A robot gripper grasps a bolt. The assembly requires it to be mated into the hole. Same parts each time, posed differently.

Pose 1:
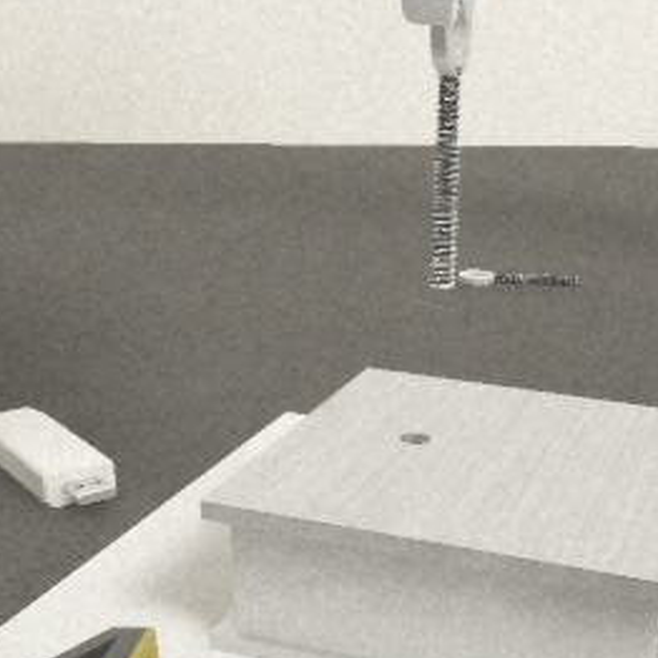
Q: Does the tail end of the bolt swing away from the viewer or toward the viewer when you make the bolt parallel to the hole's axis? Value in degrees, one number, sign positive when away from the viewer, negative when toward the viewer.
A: -3
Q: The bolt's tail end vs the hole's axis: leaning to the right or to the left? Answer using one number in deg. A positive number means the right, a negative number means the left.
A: 0

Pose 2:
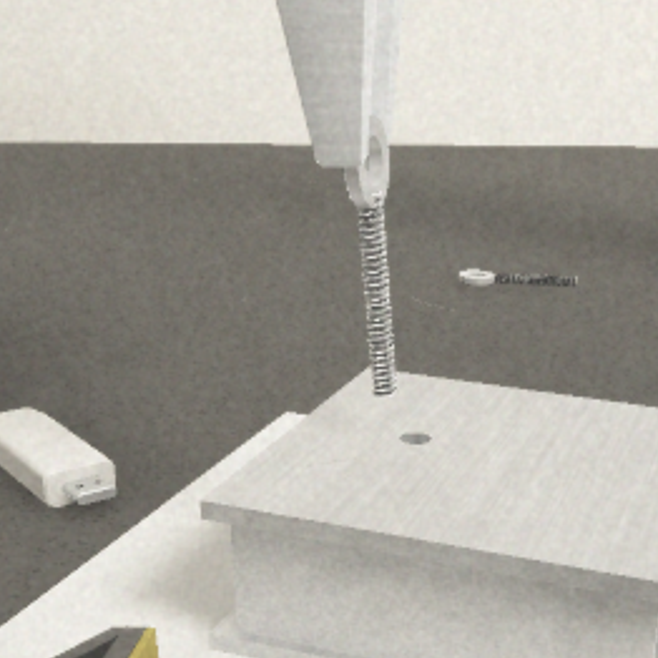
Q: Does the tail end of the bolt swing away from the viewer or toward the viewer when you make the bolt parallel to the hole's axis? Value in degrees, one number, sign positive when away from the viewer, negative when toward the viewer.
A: 1
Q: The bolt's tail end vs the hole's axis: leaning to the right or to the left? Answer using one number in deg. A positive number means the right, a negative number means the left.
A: -5

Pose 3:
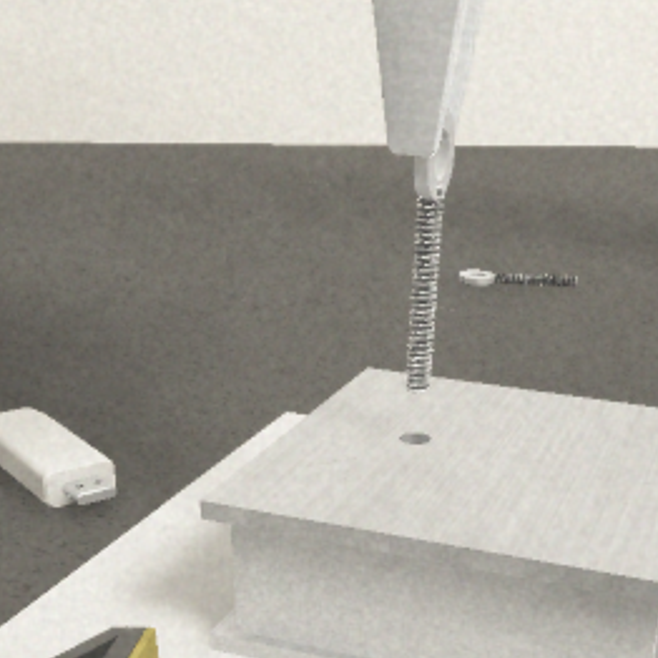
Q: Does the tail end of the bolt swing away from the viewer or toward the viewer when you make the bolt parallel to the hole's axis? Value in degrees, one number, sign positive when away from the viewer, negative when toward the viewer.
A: -1
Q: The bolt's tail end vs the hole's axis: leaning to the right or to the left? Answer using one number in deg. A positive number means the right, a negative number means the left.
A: 2

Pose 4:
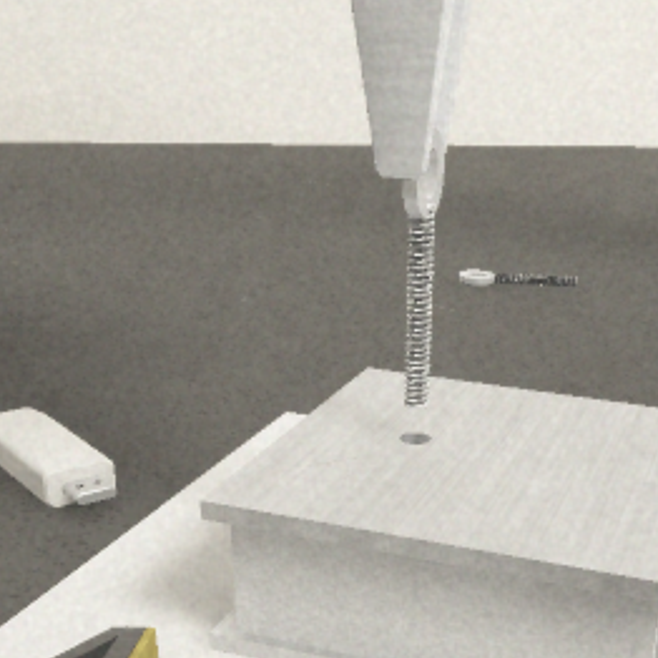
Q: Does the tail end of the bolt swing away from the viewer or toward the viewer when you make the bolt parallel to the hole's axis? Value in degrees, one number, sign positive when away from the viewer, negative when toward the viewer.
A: 0
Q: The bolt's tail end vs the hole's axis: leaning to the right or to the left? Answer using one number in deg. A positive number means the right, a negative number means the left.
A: 0

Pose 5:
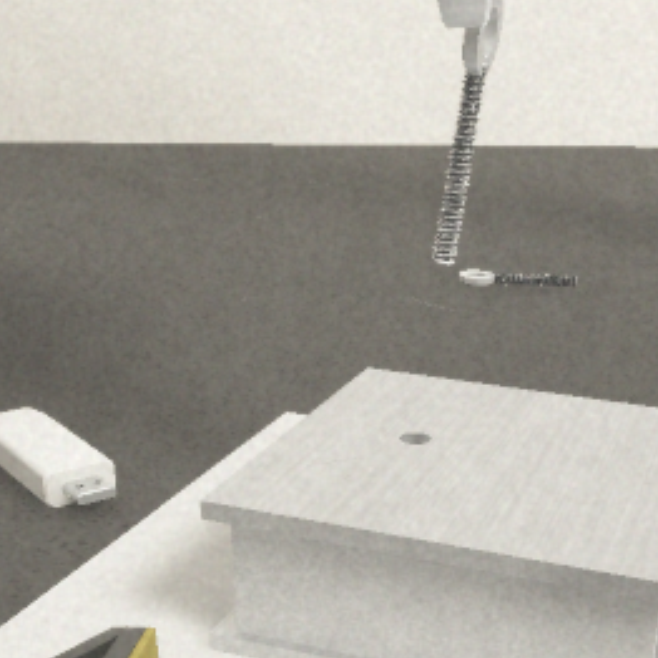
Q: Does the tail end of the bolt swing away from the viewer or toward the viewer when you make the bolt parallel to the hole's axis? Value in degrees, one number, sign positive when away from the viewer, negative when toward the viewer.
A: 1
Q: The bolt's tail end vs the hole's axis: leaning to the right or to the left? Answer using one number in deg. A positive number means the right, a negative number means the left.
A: 8
